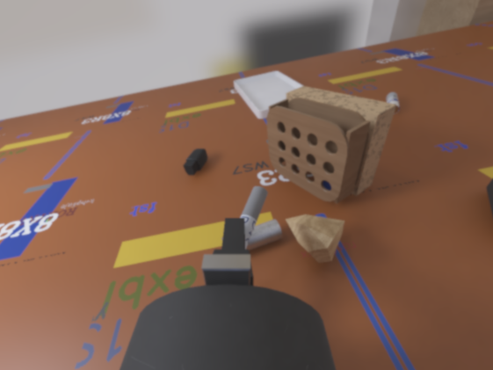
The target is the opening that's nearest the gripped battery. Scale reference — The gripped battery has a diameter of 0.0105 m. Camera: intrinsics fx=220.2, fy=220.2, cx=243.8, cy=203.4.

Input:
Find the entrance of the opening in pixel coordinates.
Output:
(331, 147)

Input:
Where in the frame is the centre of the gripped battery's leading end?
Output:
(260, 190)

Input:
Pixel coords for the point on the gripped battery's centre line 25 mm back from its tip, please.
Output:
(247, 222)

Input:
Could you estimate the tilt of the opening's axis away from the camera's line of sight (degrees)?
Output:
45°

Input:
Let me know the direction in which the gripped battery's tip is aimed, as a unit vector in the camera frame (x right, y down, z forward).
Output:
[0.36, -0.82, 0.45]

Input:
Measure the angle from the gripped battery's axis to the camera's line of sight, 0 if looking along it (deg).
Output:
59°

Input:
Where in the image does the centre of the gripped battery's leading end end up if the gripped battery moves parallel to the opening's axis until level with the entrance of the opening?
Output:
(331, 148)

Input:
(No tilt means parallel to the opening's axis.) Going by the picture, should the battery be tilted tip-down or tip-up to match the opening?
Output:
tip-down

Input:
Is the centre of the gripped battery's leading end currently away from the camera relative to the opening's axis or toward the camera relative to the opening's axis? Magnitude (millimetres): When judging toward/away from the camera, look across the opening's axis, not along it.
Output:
toward, 0.1 mm

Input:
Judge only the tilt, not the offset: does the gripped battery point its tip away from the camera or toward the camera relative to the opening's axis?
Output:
away

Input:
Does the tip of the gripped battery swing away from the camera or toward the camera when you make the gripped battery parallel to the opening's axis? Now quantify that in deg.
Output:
toward, 12°
